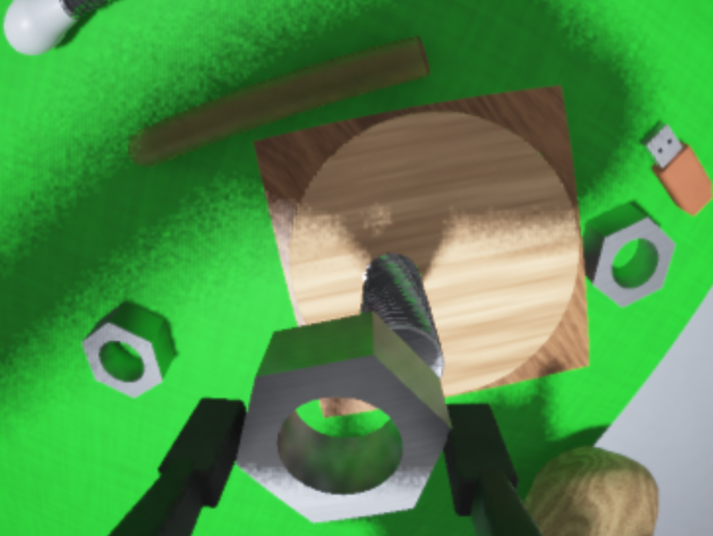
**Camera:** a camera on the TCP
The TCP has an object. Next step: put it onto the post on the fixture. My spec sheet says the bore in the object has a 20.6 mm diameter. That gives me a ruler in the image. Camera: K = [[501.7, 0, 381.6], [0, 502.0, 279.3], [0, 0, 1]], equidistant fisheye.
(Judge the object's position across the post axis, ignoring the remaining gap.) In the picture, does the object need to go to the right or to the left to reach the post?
It needs to go to the right.

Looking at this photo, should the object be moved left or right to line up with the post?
It should be moved right.

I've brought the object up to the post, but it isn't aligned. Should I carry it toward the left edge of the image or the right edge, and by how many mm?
The right edge, 11.1 mm

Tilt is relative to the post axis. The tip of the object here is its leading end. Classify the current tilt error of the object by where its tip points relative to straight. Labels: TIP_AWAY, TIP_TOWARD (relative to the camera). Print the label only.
TIP_TOWARD

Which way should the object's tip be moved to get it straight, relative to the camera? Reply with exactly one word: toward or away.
away
